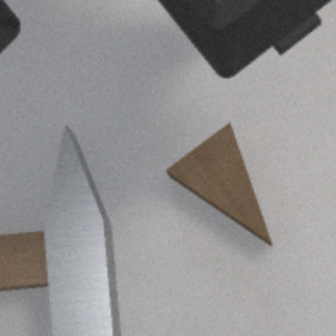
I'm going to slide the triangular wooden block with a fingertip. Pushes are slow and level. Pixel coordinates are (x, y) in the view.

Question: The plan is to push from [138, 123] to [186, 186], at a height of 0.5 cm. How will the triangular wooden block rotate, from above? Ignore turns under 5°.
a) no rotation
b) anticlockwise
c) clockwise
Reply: b
